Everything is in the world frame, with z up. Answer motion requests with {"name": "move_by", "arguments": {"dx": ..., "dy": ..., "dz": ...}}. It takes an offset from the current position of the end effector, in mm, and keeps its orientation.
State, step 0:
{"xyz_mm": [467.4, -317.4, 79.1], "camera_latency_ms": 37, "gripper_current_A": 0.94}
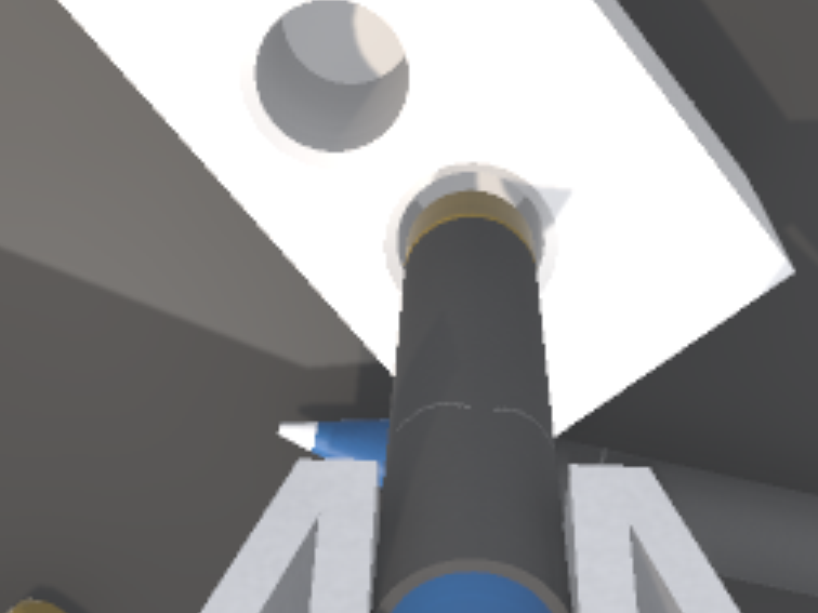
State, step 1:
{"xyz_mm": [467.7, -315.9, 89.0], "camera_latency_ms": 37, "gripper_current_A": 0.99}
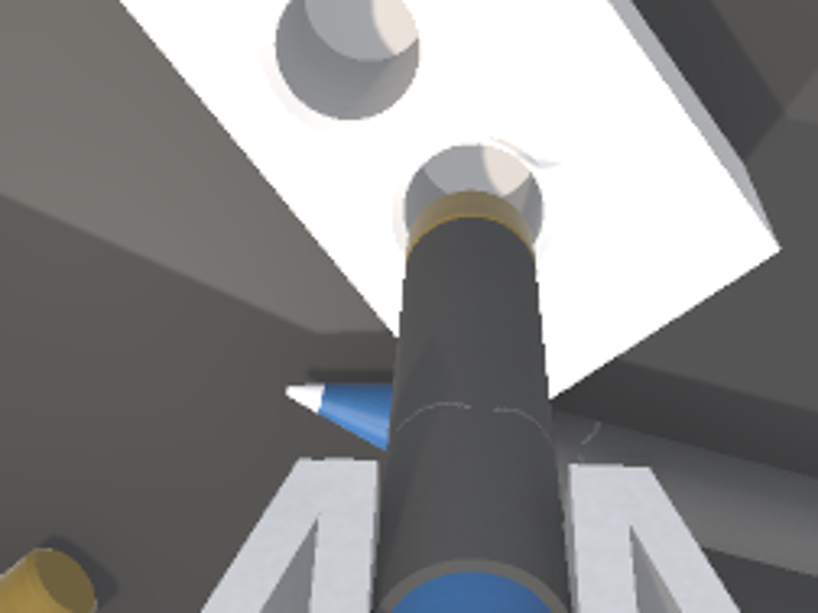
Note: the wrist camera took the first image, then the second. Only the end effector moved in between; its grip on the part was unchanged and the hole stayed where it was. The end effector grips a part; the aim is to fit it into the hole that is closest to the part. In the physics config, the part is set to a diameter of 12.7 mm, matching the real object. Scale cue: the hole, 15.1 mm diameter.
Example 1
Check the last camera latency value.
37 ms
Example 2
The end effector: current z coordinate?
89.0 mm
